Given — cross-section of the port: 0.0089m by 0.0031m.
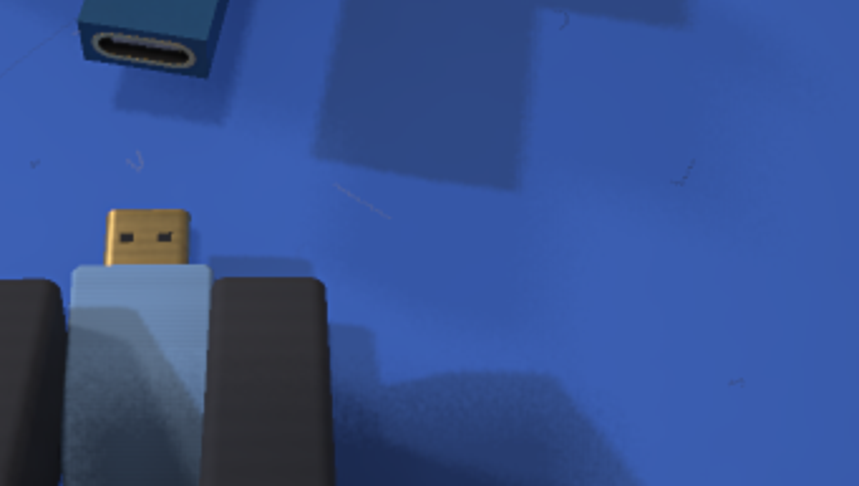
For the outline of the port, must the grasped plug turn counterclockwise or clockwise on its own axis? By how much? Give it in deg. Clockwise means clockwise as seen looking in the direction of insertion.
2 deg clockwise
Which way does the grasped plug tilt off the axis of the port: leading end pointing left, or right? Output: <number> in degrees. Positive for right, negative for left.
-10
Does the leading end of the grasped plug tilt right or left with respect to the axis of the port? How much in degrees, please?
10 deg left
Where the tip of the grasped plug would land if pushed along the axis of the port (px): (175,114)
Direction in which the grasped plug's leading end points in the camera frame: [0.00, -0.93, 0.36]
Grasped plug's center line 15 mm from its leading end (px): (141,354)
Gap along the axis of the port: 11.6 mm
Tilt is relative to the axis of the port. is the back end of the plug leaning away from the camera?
no
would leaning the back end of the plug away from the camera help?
yes
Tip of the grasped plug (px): (148,213)
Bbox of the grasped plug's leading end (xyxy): [106, 207, 190, 220]
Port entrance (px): (143,50)
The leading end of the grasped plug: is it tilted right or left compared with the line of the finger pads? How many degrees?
0 deg
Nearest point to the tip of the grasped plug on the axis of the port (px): (112,154)
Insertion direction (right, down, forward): [0.19, -0.93, 0.30]
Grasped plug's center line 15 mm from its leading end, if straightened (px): (112,355)
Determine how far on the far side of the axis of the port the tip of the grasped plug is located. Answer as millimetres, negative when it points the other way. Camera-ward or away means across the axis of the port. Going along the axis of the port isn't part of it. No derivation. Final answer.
+10.1
